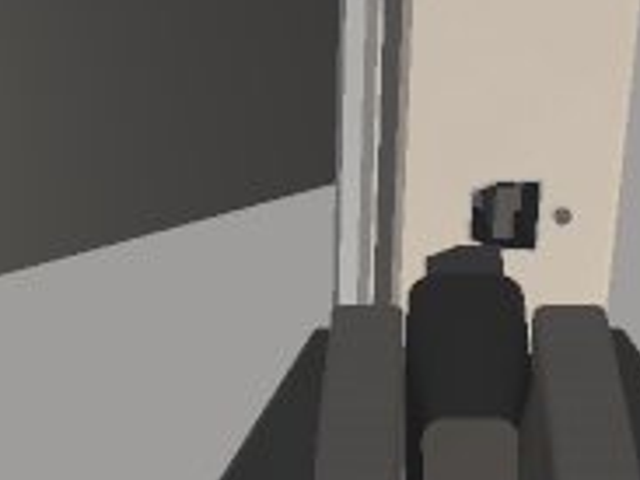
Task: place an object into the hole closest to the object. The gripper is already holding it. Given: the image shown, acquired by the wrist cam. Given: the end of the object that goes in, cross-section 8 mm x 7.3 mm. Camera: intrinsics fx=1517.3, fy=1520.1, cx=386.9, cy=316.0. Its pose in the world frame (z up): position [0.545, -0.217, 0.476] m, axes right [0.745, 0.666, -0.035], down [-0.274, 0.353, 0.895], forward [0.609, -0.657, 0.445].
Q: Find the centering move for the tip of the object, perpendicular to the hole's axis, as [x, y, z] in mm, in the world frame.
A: [6.3, 5.0, 4.1]
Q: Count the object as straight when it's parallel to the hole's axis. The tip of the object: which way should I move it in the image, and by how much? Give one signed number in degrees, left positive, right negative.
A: 5.6°
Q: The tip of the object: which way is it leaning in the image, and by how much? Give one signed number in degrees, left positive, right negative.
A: -5.6°
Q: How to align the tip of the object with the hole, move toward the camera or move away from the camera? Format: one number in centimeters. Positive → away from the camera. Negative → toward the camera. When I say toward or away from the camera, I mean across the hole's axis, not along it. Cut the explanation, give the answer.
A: 0.7
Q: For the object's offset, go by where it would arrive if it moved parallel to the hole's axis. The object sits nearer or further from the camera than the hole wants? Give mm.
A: Nearer, 7 mm.
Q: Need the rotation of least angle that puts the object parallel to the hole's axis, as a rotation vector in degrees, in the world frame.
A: [-1, -1, -5]
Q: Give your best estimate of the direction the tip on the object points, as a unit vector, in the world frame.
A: [0.69, -0.73, -0.03]
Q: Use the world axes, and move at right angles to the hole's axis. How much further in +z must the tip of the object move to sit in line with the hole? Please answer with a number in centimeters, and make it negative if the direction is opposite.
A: 0.4
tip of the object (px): (462, 282)
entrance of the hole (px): (504, 215)
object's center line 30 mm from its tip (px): (468, 453)
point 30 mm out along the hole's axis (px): (547, 336)
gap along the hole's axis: 2.7 cm
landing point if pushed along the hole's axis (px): (436, 181)
